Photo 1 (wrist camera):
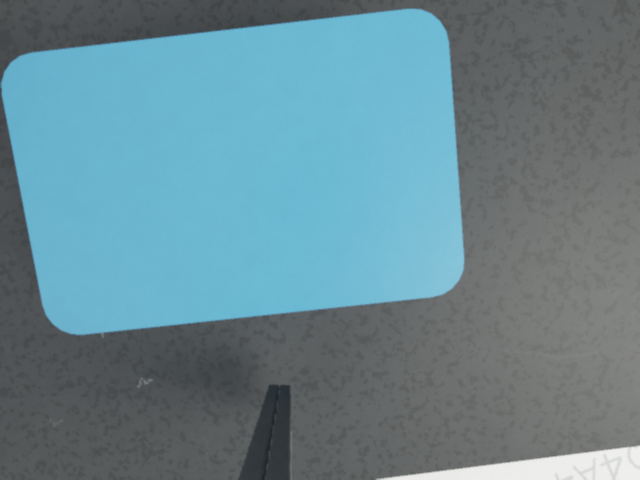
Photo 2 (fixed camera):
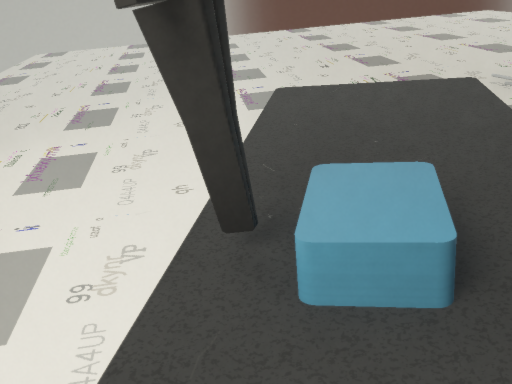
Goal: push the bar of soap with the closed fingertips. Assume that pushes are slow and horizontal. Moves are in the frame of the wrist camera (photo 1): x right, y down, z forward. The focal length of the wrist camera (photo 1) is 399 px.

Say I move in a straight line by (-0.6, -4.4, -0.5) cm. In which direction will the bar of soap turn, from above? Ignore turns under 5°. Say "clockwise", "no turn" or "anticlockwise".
no turn
